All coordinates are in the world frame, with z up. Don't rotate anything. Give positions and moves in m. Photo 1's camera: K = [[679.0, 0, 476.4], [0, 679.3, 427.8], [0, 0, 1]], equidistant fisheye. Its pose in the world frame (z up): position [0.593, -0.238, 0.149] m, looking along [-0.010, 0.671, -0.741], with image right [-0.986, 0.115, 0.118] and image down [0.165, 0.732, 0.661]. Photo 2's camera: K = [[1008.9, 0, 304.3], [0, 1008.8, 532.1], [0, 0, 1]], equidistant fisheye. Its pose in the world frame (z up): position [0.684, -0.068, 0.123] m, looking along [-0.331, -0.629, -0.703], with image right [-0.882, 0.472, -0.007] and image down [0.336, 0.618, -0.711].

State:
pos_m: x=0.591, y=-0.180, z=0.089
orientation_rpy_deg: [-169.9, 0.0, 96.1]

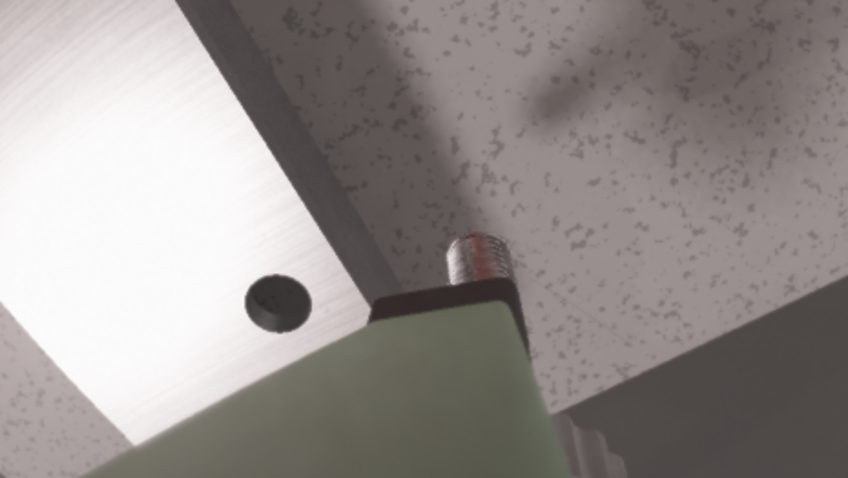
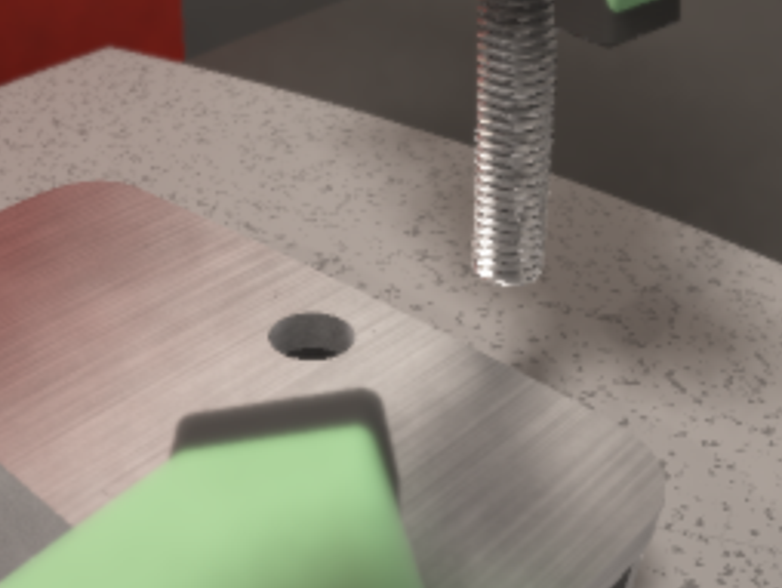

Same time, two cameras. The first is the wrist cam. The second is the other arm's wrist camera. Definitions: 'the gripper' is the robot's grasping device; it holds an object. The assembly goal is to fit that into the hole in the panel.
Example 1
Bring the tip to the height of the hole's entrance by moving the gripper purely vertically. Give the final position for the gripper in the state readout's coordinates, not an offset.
x=0.591, y=-0.180, z=0.088
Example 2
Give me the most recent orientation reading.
[-169.9, 0.0, 96.1]
